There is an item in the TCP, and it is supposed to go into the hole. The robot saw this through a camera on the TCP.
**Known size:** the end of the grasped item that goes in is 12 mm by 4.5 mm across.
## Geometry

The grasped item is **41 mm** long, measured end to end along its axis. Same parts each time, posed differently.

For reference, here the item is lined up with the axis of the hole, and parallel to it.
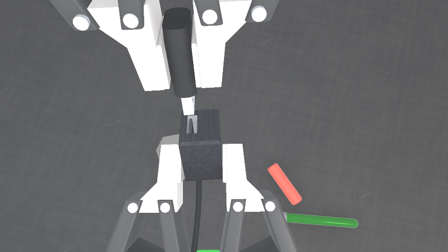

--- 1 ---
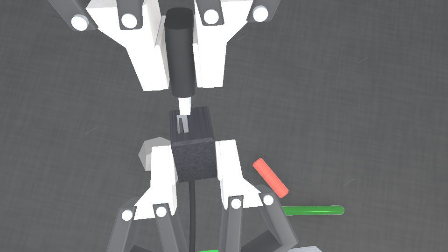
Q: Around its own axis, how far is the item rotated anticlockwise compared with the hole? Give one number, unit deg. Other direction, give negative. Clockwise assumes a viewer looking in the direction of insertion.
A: -6
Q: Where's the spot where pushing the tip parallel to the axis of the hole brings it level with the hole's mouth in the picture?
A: (187, 119)
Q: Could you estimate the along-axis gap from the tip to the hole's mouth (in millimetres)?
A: 7.8 mm

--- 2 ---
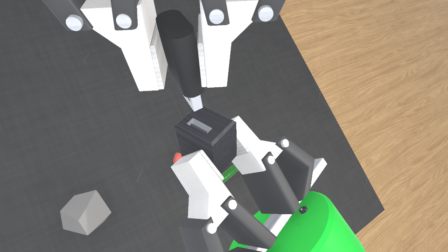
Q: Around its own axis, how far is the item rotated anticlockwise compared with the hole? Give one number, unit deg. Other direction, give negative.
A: -24
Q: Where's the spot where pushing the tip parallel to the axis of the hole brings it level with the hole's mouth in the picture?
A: (196, 121)
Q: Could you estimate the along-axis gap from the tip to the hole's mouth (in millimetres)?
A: 13.5 mm

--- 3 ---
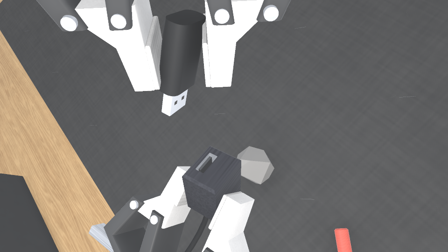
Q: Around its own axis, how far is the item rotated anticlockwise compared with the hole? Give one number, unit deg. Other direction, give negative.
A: 4
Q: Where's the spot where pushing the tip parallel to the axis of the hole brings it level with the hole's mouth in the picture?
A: (181, 151)
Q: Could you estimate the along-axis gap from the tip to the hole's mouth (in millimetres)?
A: 29.4 mm

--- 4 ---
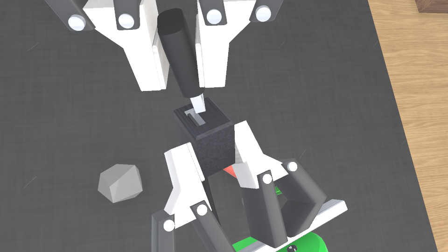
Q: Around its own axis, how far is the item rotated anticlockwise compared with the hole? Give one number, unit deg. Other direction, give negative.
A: -22
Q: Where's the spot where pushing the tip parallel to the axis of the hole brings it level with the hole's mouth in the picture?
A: (200, 110)
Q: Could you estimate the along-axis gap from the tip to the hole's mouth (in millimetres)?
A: 4.3 mm
